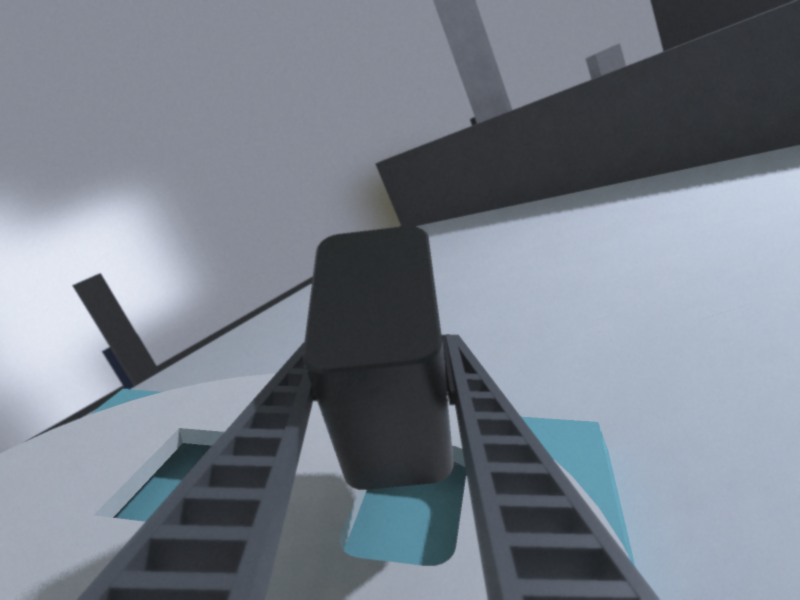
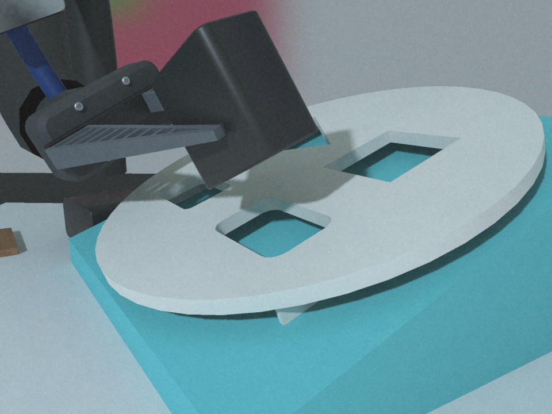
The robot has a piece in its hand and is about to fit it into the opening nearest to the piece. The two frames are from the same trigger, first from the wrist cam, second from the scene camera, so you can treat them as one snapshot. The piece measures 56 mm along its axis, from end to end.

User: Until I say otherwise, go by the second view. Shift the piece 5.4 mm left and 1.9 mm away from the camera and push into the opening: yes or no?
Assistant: No. Swing the piece's rear end 9 deg right and 19 deg towards the camera, pivoting on its leading end. Turn it 12 deg clockwise, as seen from its rear end. Then make that move, and push it straight in.
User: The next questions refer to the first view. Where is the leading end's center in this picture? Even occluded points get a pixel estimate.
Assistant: x=396, y=411
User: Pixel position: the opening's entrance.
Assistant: x=409, y=494
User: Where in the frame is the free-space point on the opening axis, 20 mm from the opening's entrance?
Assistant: x=407, y=446
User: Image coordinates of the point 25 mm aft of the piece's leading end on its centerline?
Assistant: x=386, y=362
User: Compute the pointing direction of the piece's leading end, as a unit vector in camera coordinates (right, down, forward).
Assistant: [0.11, 0.74, 0.67]
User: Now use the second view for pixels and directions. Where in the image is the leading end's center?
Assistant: x=261, y=162
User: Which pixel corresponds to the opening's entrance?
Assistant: x=269, y=223
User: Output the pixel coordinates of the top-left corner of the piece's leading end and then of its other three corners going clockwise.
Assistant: x=206, y=192, x=268, y=157, x=322, y=128, x=255, y=165
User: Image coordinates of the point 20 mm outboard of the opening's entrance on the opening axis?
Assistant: x=256, y=186
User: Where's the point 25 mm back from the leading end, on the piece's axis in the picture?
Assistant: x=234, y=111
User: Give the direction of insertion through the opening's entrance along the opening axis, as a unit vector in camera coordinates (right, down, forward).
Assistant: [0.30, 0.86, 0.41]
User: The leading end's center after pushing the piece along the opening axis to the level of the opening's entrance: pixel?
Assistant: x=281, y=221
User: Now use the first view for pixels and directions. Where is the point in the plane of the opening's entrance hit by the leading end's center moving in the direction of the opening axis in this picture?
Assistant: x=400, y=485
